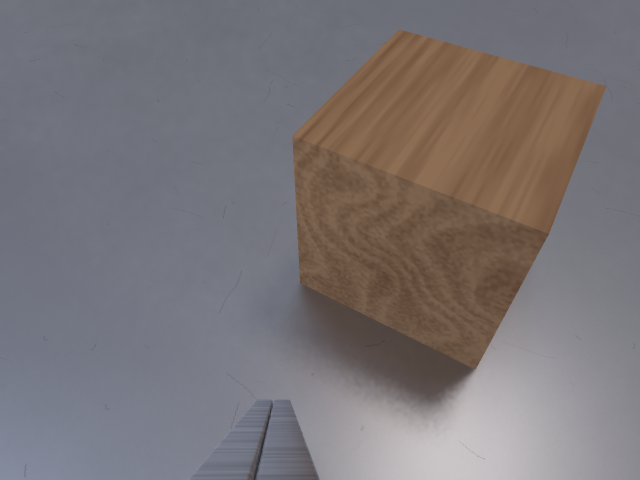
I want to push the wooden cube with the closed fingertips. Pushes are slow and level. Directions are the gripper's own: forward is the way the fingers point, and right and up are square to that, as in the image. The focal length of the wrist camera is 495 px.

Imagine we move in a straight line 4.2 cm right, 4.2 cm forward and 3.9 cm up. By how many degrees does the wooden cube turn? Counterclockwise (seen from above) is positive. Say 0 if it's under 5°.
0
